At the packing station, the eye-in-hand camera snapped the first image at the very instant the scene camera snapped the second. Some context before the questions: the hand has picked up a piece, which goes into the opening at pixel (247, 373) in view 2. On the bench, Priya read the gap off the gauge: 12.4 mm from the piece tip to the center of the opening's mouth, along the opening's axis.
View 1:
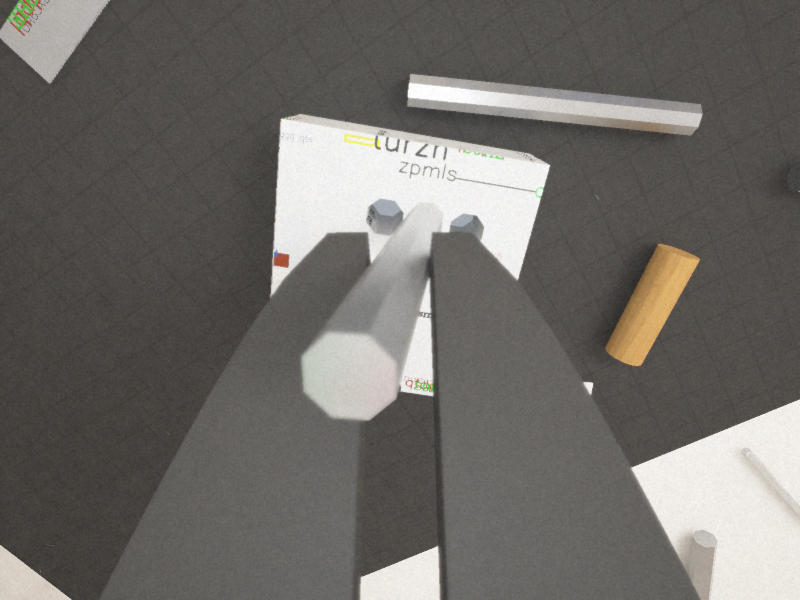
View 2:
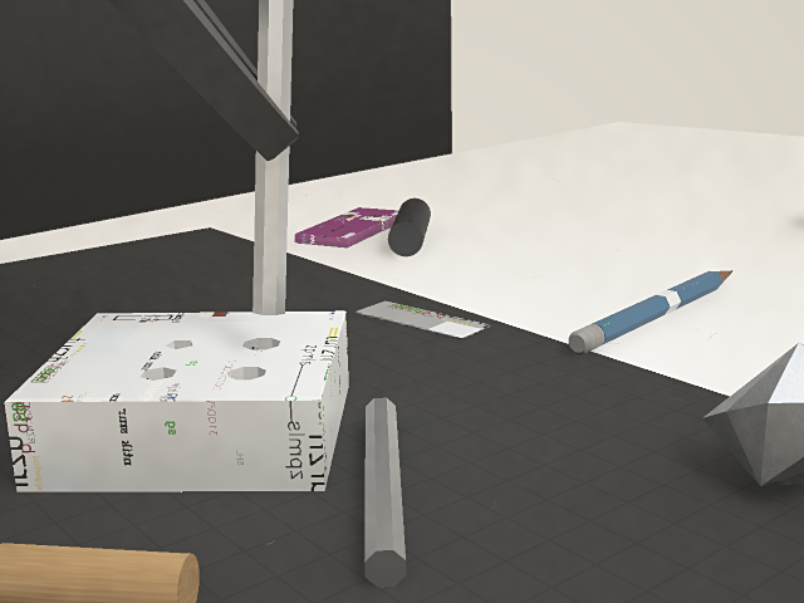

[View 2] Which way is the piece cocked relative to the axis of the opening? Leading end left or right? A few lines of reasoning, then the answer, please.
Leading end at (268, 312)
50 mm back along its center line: (273, 120)
If it were straight, that would be at (257, 122)
The difference has a component of 16.4 px right
At about 3.97 px/mm, that's 16.4 / 3.97 = 4.1 mm
Its tail end leans asin(4.1 / 50) = 5° that way, so its leading end points left
Answer: left

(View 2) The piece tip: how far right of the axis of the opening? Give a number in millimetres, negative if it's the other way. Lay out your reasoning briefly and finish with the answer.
Leading end at (268, 312), opening at (247, 373)
Gap along the axis ≈ 12.4 mm
Pushed straight in, it lands at (271, 356)
Its miss has a component of 25.6 px right
Scale that way ≈ 3.85 px/mm
Offset = 25.6 / 3.85 = 6.6 mm
Answer: 6.6

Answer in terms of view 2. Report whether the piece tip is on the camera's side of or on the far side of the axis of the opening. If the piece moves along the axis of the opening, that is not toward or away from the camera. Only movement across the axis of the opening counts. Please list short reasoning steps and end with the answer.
View 2: leading end at (268, 312), opening at (247, 373)
View 1: leading end at (425, 219), opening at (466, 230)
Let g be the gap along the axis, d the offset away from view 2's camera, and s the offset to the right in view 2
s ≈ 6.6 mm
In view 2 it looks 15.6 mm out along the axis: 0.94 g + 0.35 d = 15.6
In view 1 it looks -8.4 mm across the axis (right is positive): -0.93 d + 0.36 s = -8.4
Solving: g = 12.3 mm, d = 11.6 mm
Answer: far side

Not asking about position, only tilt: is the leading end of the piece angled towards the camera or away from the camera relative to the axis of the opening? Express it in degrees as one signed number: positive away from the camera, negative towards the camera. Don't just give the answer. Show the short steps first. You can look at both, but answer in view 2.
If it were straight, the piece would be seen about 73° from end-on
It's seen about 79° from end-on
Its tail end leans 79 - 73 = 6° away from the camera, so its leading end points towards the camera
Answer: -6

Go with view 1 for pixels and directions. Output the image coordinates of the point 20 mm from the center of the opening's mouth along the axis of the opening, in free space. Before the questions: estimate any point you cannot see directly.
(474, 253)

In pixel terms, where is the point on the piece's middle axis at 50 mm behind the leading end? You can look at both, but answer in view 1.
(398, 275)

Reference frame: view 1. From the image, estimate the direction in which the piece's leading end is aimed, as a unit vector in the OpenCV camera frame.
[0.13, -0.33, 0.94]

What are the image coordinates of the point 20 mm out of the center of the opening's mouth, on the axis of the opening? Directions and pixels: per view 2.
(241, 298)

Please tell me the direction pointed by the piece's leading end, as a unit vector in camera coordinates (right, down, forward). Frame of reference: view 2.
[-0.05, 0.98, 0.17]

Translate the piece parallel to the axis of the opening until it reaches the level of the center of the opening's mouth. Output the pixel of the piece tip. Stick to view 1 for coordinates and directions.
(424, 208)
